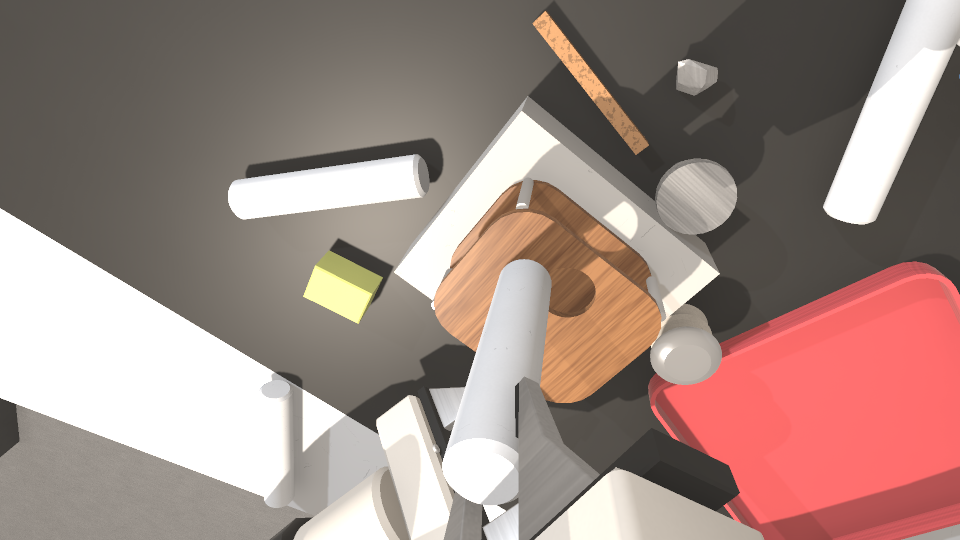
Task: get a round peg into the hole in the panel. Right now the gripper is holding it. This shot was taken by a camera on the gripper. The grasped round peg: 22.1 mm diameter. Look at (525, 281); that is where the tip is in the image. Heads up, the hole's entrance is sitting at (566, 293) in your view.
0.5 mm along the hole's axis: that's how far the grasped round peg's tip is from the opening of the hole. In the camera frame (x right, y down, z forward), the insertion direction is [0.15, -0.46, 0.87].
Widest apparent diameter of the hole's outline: 58 px
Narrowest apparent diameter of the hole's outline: 49 px
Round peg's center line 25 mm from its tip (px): (519, 310)
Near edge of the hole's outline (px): (569, 267)
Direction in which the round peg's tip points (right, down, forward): [0.17, -0.43, 0.89]
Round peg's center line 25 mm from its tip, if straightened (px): (519, 312)
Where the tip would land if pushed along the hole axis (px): (525, 280)

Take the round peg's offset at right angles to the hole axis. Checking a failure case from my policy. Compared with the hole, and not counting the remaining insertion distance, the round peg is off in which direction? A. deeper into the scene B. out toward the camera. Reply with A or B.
B

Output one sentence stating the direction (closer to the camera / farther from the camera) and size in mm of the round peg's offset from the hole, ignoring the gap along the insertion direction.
The round peg is 4 mm closer to the camera.

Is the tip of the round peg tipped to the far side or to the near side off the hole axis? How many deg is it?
Far side, 1.9°

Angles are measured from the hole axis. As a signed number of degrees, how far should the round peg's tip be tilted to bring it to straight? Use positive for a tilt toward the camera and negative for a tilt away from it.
+1.9°

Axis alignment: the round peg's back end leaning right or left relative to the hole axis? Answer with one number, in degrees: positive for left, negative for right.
0.8
